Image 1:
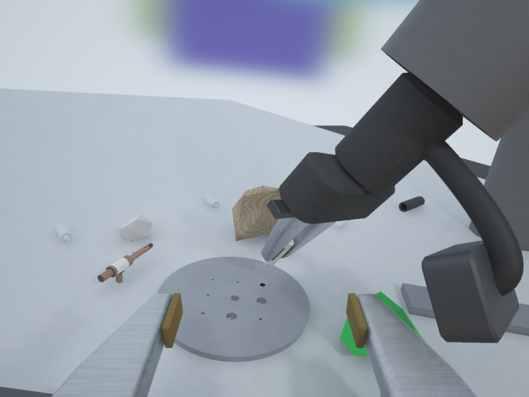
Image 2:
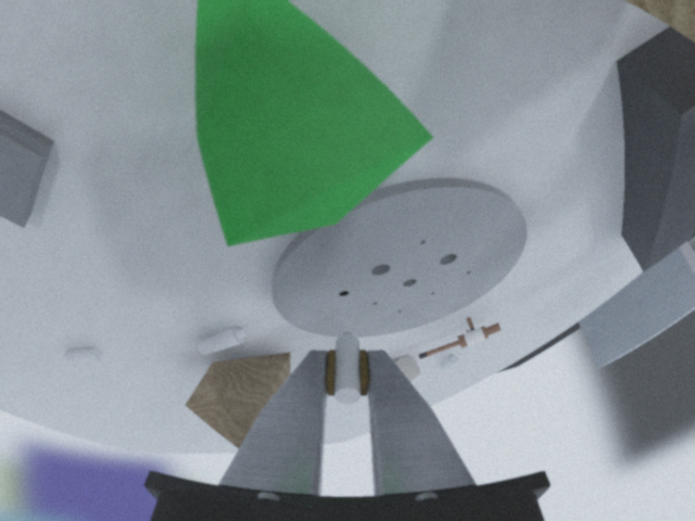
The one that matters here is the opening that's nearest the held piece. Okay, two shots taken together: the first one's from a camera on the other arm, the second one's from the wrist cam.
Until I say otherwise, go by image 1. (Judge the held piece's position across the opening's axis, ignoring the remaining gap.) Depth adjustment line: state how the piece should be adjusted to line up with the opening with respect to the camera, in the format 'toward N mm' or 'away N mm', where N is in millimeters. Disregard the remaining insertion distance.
toward 1.8 mm
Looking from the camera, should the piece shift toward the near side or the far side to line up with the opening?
Near side
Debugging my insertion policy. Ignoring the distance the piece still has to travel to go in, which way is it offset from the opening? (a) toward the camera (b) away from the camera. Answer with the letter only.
b
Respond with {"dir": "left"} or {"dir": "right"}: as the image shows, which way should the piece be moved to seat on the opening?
{"dir": "left"}
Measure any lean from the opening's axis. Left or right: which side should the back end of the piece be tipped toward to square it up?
Left
